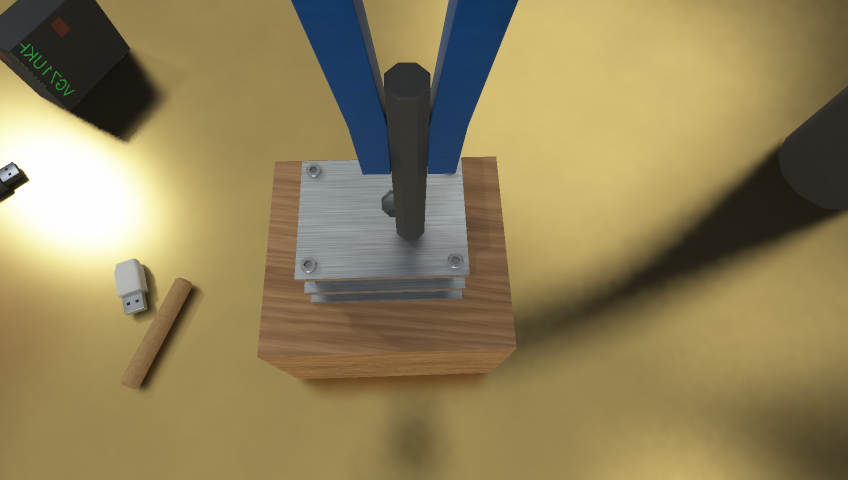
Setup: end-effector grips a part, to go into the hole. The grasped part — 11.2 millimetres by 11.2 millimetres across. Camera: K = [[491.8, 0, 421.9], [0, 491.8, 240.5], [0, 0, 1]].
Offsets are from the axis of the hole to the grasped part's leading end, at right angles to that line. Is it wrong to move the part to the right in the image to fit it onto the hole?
Yes

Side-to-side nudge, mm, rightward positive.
-5.2 mm

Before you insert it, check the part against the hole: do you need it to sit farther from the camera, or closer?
Farther

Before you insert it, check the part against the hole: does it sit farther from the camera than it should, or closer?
Closer
